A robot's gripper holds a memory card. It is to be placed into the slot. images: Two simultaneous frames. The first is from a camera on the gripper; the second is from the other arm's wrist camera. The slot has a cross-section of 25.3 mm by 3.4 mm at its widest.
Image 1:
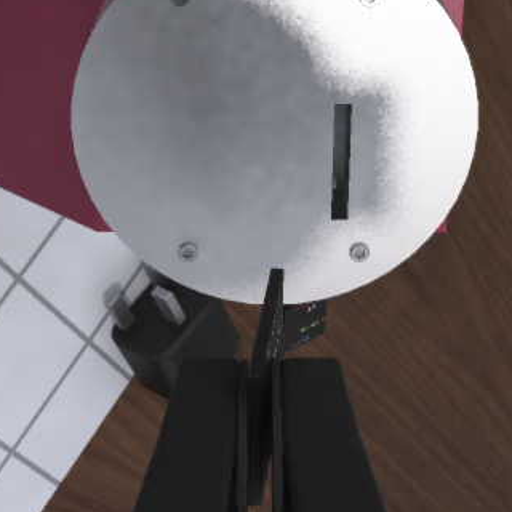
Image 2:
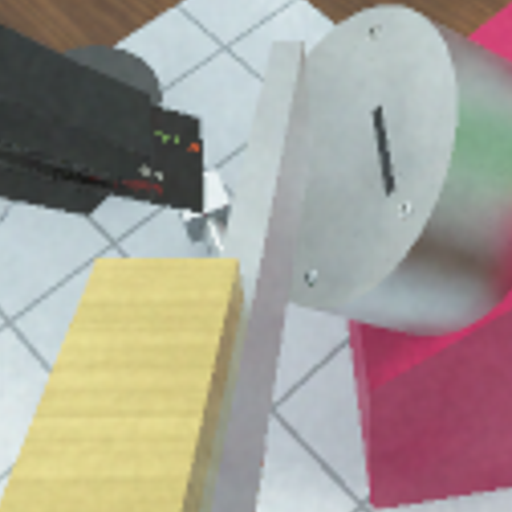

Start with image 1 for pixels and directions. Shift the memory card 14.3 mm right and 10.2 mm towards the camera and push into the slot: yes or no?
No. Tilt the memory card's back end 7° right, pivoting on its leading end. Then make that move, and guide it straight in.
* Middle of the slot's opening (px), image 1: (341, 163)
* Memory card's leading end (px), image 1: (277, 328)
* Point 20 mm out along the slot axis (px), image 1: (347, 206)
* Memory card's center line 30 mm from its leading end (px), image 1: (255, 435)
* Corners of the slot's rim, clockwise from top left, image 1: (334, 103), (351, 103), (347, 219), (331, 219)
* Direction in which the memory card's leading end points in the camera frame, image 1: [0.12, -0.45, 0.89]
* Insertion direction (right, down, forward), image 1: [0.00, -0.44, 0.90]
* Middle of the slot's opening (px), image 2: (383, 149)
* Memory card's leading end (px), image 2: (201, 164)
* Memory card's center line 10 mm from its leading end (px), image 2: (159, 154)
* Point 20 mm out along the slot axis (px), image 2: (320, 124)
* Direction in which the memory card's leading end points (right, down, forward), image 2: [0.78, 0.24, 0.57]
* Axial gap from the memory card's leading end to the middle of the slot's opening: 44.3 mm
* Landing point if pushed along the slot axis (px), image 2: (354, 214)
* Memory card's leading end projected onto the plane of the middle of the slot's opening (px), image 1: (274, 214)
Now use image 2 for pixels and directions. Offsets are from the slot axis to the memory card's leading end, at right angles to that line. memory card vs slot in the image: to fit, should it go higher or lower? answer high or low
high
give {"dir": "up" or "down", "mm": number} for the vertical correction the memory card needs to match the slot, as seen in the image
{"dir": "up", "mm": 17.4}
